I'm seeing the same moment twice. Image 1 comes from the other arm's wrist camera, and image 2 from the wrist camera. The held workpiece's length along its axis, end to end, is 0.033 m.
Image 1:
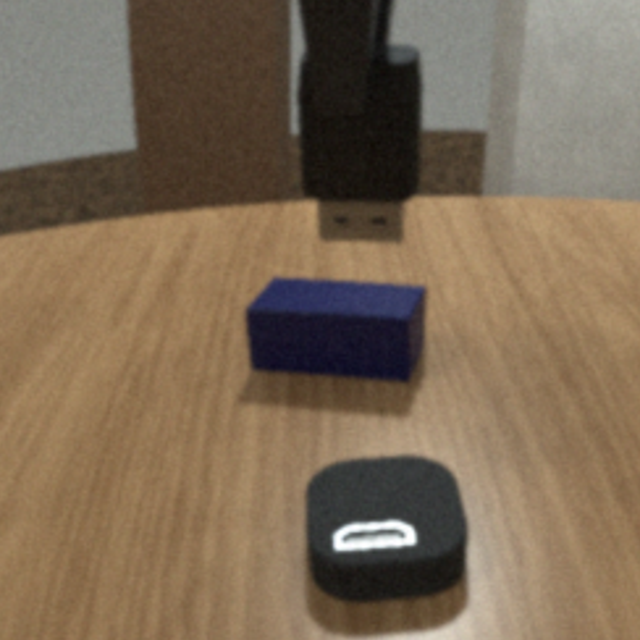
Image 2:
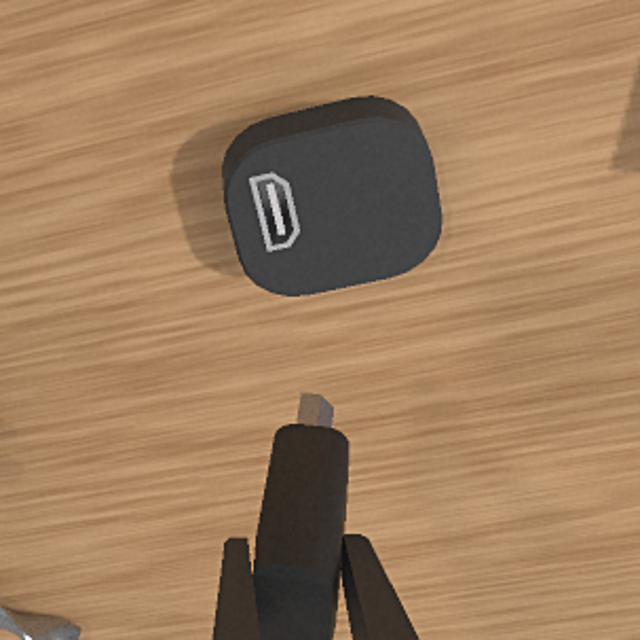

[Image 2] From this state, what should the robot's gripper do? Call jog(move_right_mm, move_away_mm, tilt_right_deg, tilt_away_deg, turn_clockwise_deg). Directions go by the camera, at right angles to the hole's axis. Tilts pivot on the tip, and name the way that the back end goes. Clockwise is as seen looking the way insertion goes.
jog(-0.5, 0.6, 11, 1, -12)
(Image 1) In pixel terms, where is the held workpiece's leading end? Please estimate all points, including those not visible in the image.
(362, 235)
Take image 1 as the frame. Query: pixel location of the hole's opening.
(373, 535)
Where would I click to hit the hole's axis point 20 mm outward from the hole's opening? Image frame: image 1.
(370, 456)
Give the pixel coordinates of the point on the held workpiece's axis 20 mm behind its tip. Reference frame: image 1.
(360, 129)
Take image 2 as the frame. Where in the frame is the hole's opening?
(276, 211)
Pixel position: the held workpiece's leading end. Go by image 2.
(316, 432)
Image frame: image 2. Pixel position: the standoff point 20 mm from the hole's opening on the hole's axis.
(285, 266)
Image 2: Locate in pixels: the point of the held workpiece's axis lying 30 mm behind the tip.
(294, 598)
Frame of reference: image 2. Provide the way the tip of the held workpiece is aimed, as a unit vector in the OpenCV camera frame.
[0.25, -0.52, 0.82]
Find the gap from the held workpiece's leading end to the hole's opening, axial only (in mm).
65 mm
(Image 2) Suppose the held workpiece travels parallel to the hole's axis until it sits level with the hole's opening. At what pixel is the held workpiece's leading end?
(278, 208)
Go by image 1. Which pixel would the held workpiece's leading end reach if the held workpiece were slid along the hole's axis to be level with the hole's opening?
(370, 534)
